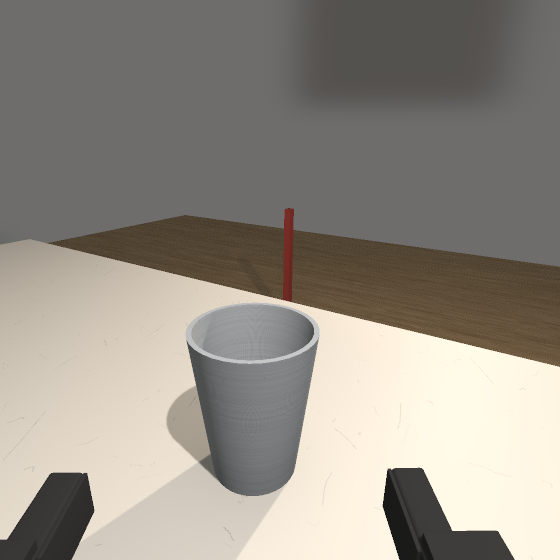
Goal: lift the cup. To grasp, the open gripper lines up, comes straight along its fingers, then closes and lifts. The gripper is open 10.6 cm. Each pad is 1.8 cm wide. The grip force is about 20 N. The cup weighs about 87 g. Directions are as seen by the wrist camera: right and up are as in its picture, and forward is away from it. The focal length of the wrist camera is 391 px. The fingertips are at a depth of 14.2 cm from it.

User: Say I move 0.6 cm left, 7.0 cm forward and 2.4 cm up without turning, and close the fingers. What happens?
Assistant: The fingers miss it, and close on air.

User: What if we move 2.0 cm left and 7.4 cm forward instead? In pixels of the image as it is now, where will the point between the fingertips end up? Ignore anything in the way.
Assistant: (217, 417)

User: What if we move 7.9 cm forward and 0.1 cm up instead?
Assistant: (254, 412)
